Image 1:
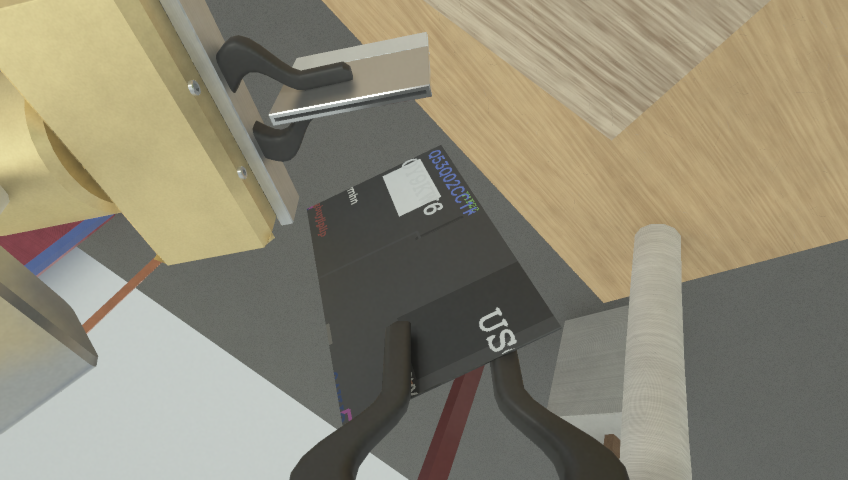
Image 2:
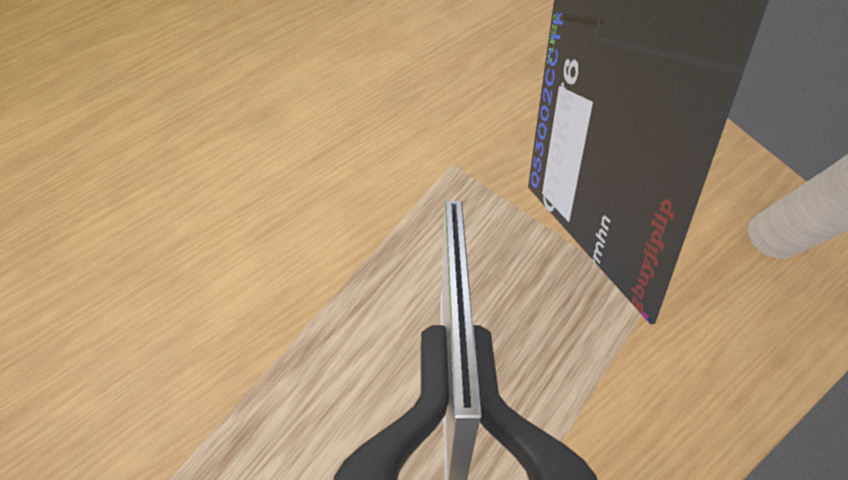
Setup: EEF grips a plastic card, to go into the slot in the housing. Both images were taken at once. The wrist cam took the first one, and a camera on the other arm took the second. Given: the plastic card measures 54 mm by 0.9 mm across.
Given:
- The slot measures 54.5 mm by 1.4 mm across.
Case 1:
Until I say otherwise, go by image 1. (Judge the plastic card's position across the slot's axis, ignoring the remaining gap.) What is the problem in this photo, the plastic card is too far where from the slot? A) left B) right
B
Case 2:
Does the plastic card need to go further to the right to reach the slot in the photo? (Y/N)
N
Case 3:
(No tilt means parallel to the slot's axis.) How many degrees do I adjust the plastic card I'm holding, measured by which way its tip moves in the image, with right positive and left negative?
15°
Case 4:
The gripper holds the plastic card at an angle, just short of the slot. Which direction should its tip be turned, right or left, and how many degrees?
Right, 15 degrees
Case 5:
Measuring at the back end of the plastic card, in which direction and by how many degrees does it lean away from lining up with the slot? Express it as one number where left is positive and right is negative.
-15°
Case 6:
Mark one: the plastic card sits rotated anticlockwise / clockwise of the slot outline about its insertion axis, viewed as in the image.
anticlockwise
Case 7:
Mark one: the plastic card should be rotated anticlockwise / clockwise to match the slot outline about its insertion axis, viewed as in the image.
clockwise
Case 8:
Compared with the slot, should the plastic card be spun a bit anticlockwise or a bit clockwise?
clockwise
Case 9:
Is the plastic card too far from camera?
Yes
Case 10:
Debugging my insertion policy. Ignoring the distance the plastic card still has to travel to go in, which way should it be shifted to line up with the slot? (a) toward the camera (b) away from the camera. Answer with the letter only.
a
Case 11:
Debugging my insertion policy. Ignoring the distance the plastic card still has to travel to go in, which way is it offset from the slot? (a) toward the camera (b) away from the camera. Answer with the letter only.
b
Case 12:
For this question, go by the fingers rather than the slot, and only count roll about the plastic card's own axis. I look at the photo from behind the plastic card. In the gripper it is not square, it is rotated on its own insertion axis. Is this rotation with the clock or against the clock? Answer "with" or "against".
against
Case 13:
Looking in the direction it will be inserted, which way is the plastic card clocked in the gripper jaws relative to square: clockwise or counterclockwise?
Counterclockwise
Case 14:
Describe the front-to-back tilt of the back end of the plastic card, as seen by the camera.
Leaning toward the camera
